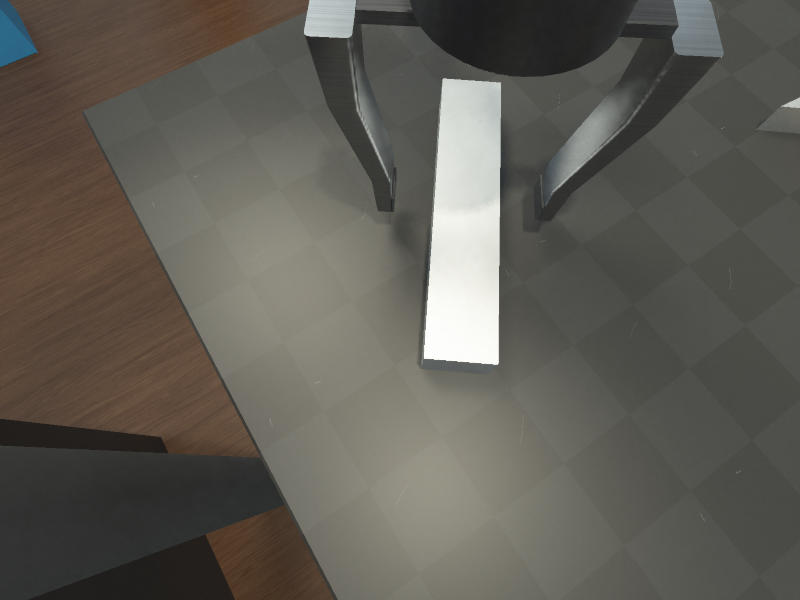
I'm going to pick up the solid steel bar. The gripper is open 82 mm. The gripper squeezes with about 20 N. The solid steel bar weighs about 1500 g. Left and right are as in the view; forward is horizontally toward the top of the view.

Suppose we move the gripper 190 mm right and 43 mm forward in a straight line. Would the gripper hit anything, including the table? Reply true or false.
true
